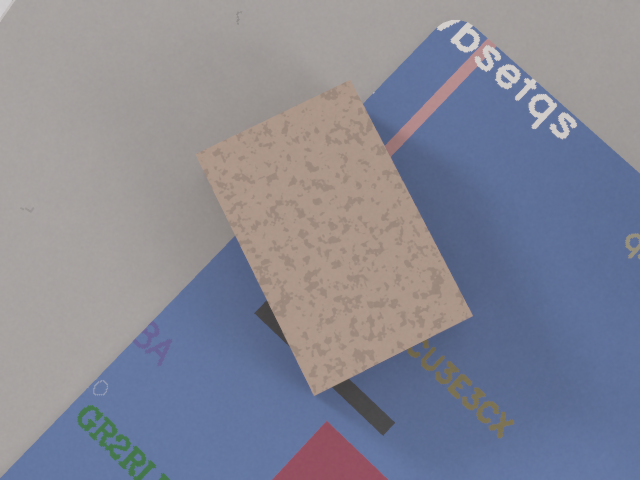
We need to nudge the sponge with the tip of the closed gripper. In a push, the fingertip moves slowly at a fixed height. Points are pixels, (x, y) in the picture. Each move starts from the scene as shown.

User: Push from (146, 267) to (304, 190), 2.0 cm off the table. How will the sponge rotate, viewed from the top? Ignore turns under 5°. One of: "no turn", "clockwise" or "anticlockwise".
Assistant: clockwise

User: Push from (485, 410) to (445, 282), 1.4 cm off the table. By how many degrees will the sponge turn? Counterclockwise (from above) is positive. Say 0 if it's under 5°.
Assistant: 16

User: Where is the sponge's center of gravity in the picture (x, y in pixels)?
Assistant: (331, 239)

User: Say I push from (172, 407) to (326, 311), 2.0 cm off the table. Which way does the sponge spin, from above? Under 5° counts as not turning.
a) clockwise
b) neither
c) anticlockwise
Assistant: c

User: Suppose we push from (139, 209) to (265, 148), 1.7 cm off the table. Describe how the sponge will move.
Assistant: It slides, and turns clockwise by about 35° (seen from above).

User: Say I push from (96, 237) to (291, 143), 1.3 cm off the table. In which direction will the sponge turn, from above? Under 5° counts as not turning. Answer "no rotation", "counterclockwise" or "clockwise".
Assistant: clockwise
